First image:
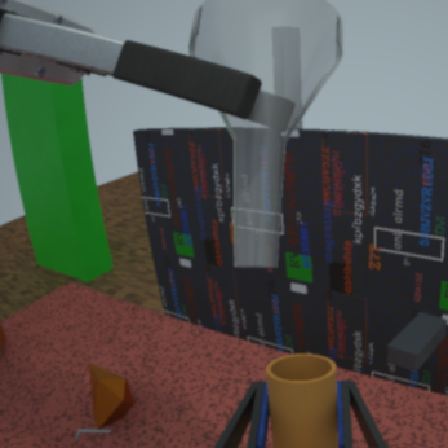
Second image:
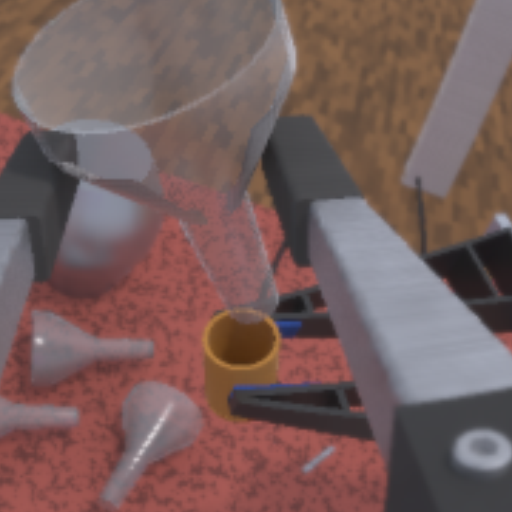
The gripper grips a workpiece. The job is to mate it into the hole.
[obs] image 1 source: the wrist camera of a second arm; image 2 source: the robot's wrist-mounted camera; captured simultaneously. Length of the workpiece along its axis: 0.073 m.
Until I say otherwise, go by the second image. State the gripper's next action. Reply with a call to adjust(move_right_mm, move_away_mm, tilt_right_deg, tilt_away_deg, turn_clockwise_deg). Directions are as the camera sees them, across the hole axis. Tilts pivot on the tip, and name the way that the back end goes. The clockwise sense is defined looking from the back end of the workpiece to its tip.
adjust(-2.6, 10.8, 15, 2, 0)
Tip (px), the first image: [255, 267]
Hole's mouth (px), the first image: [301, 367]
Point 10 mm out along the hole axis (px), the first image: [299, 334]
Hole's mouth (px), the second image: [241, 338]
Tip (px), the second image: [253, 301]
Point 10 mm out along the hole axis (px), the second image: [241, 315]
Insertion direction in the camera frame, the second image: [0.05, 0.82, 0.57]
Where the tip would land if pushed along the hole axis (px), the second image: [250, 373]
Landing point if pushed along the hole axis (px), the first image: [262, 367]
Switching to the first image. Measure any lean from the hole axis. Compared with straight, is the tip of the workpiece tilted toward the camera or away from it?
The tip is tilted 14° toward the camera.
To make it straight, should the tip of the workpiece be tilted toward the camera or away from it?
The tip should be tilted 14° away from the camera.
